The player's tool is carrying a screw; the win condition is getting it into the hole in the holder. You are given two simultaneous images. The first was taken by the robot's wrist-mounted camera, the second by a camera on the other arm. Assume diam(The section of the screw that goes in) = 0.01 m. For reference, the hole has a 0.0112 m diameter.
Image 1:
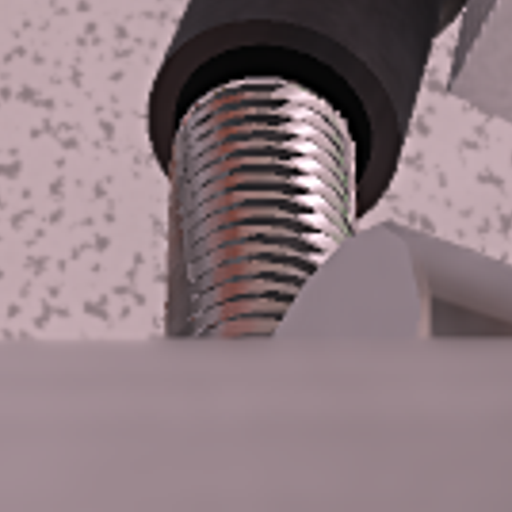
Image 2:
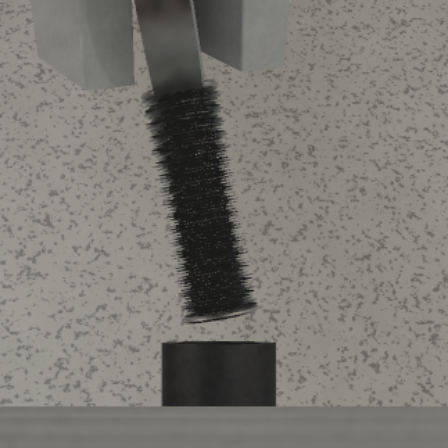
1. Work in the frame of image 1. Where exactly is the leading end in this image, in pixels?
[262, 150]
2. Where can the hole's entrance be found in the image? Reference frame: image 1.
[272, 132]
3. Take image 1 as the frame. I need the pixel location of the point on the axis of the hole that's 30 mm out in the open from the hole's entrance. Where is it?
[151, 467]
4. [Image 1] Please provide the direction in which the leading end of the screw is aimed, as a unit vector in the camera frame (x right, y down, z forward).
[0.00, -0.51, 0.86]
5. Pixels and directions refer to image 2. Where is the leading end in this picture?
[221, 316]
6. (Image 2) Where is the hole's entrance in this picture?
[218, 342]
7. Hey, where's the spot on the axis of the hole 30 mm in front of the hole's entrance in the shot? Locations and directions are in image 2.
[218, 102]
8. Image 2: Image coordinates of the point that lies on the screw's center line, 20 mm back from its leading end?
[191, 156]
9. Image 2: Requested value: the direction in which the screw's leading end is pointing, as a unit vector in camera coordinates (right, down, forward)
[0.18, 0.98, 0.08]
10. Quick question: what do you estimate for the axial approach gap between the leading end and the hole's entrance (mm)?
3
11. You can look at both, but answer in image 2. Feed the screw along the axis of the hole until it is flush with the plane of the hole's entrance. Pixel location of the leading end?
[221, 343]
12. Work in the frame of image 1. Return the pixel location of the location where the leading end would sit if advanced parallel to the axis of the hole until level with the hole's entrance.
[273, 118]
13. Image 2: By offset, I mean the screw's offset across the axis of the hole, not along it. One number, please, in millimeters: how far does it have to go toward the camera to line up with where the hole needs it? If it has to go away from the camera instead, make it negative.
-1 mm
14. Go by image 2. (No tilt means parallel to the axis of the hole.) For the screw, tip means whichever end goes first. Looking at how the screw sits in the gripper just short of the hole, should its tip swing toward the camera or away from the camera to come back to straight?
Its tip should swing 5° toward the camera.
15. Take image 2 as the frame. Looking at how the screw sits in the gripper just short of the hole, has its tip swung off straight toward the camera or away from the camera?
Its tip has swung 5° away from the camera.
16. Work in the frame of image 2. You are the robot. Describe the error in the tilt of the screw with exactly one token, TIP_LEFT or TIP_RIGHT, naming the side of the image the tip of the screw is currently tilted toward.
TIP_RIGHT
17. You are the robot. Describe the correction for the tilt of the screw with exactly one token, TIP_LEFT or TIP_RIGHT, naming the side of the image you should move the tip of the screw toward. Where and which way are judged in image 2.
TIP_LEFT
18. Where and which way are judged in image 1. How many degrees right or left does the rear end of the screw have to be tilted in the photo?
11° left.
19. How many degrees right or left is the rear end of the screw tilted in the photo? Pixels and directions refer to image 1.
11° right.
